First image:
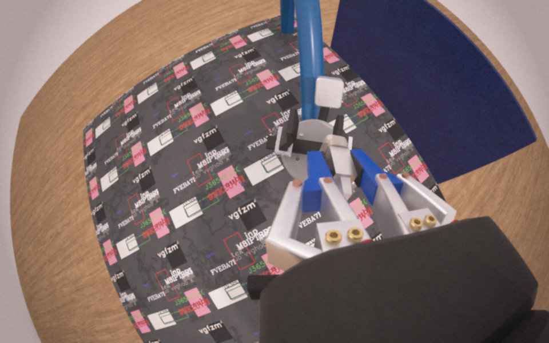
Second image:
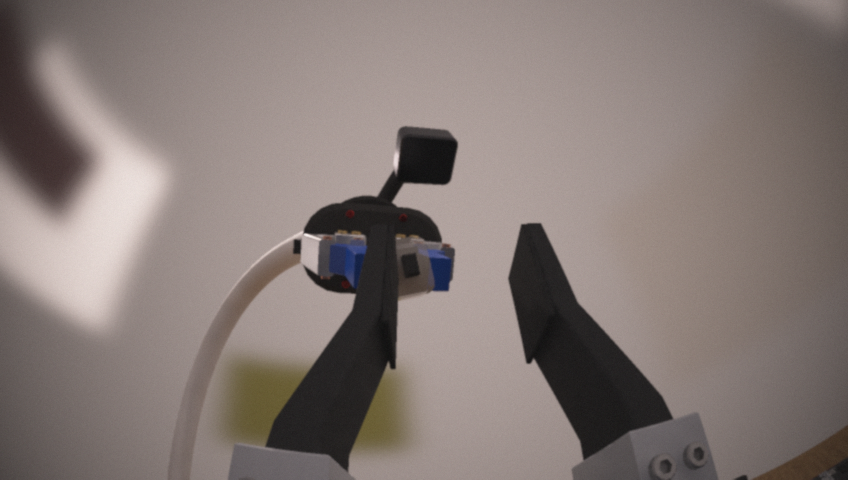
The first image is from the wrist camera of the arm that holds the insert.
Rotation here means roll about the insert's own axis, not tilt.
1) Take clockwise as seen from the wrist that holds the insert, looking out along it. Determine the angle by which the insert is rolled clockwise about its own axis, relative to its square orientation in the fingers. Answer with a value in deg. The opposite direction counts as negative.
12

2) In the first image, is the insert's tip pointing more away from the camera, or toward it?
Away
